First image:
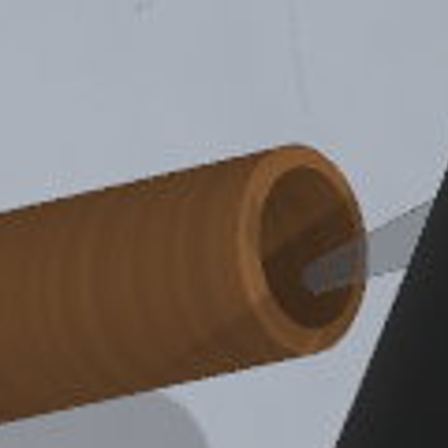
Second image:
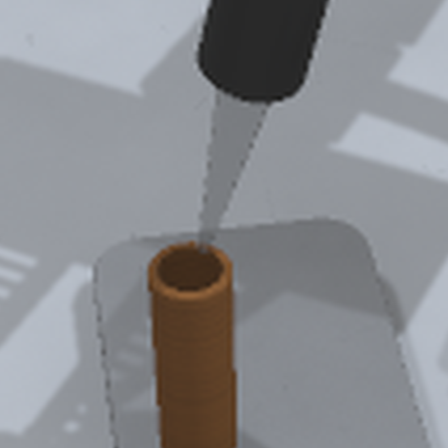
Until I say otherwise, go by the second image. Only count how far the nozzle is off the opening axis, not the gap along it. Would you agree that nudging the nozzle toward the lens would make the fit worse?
No

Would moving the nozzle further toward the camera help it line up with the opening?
Yes

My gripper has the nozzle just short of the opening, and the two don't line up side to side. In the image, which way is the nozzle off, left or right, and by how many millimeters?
Right, 2 mm

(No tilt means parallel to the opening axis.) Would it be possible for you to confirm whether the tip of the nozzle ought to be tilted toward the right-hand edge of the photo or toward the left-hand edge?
It ought to be tilted toward the right-hand edge.

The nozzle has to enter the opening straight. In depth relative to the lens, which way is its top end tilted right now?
Toward the lens

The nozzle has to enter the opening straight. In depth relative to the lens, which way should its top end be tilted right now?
Away from the lens

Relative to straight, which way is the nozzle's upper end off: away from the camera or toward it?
Its upper end is off toward the camera.
